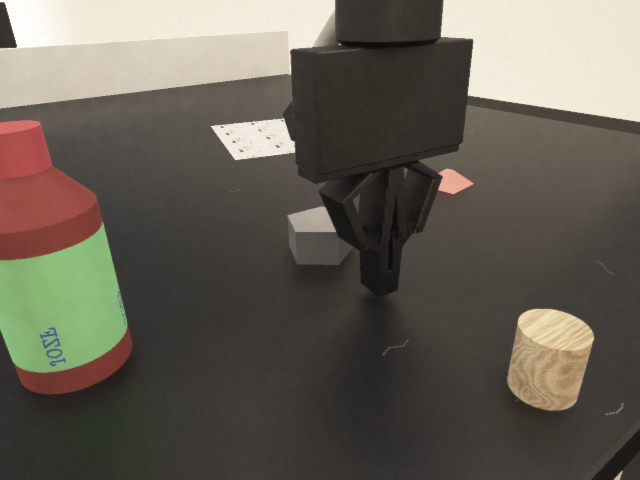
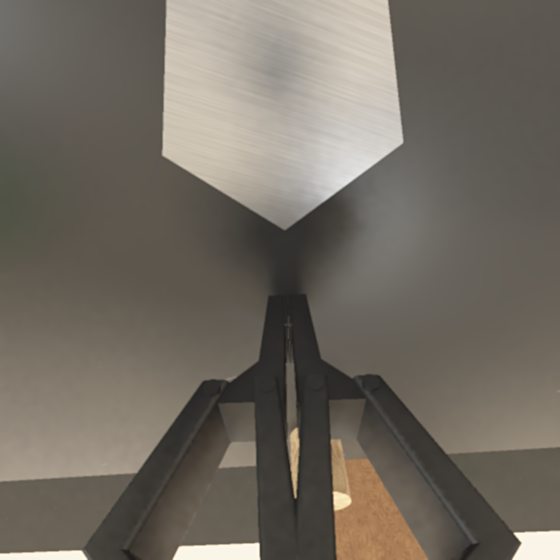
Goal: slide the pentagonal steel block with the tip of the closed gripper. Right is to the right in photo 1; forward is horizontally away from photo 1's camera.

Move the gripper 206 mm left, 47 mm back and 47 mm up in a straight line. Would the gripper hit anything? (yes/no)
yes
